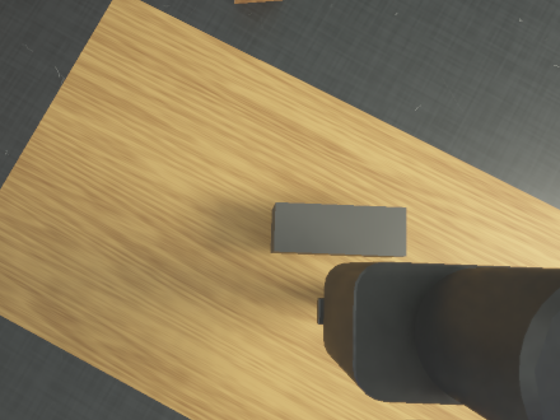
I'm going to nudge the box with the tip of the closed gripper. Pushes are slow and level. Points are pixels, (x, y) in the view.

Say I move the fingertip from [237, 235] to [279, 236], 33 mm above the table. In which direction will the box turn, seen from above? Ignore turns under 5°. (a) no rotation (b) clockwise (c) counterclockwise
a
